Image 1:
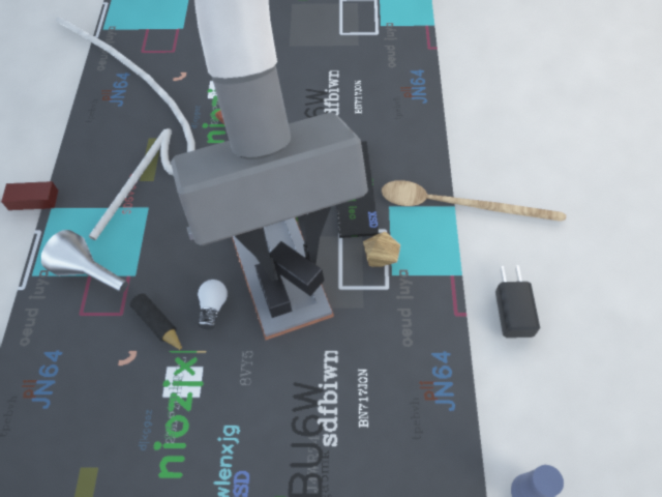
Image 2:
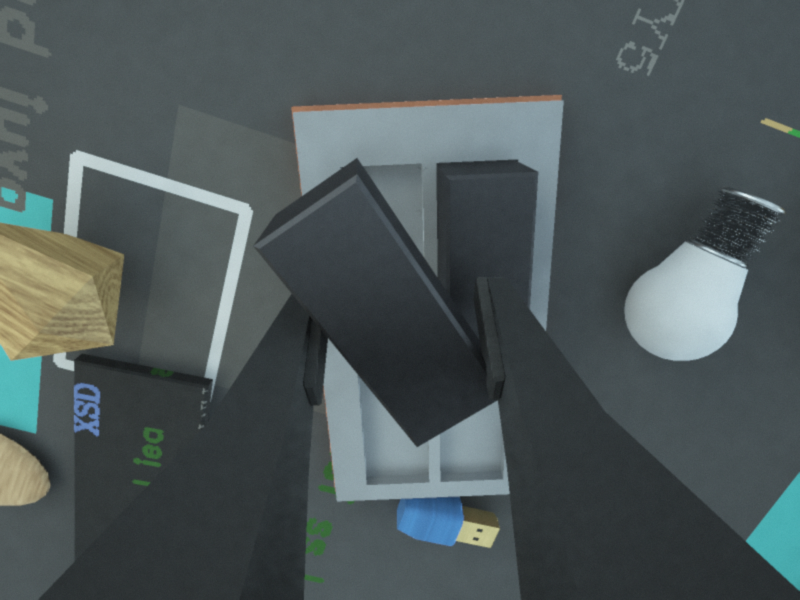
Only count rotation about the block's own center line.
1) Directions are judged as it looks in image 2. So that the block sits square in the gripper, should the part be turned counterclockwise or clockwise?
Clockwise
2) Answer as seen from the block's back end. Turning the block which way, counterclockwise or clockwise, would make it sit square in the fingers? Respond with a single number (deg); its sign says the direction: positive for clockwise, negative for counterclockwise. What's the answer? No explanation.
30.8
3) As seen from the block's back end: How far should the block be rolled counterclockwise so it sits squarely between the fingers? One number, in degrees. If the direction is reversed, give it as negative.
-30.8
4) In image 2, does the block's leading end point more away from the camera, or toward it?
Away
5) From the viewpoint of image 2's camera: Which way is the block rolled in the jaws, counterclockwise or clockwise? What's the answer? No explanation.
Counterclockwise
